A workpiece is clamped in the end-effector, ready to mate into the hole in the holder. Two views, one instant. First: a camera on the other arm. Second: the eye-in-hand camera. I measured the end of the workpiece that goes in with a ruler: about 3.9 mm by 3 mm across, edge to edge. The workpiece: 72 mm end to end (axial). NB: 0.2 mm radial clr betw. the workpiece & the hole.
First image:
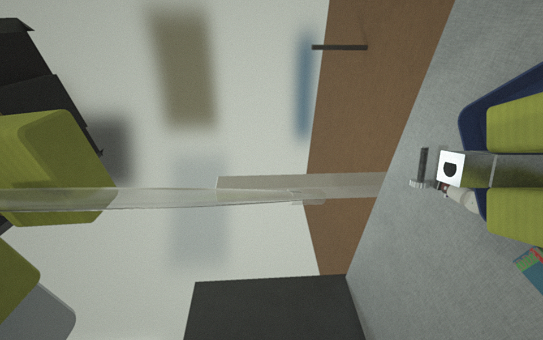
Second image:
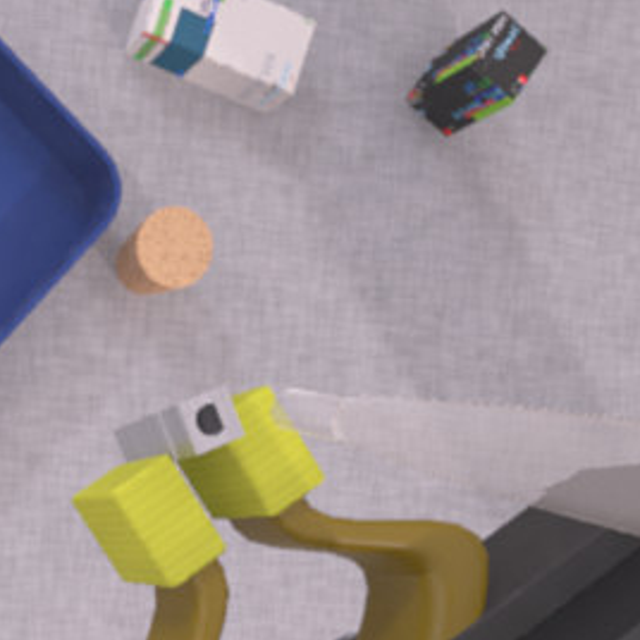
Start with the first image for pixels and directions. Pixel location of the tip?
[321, 195]
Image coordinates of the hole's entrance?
[449, 168]
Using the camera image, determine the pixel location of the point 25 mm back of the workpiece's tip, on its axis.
[207, 196]
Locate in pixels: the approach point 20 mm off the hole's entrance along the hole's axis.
[358, 167]
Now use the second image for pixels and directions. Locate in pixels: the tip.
[287, 408]
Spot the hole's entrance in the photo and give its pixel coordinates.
[211, 419]
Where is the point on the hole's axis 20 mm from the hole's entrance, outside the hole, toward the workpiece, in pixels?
[293, 390]
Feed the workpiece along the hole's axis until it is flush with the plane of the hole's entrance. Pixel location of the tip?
[170, 445]
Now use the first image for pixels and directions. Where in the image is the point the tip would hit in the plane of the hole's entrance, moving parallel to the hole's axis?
[448, 196]
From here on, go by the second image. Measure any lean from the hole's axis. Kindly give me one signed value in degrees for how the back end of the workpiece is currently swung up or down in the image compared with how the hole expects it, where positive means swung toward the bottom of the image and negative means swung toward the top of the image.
+20°
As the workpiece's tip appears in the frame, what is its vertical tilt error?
Tip tilted up
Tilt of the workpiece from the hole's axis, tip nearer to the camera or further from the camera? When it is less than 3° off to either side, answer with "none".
nearer
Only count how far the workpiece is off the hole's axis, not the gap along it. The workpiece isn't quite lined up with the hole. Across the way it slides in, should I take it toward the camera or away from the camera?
away
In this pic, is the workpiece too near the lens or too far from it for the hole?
Too near
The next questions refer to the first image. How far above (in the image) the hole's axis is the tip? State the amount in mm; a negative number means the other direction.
-6.3
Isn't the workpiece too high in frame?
No
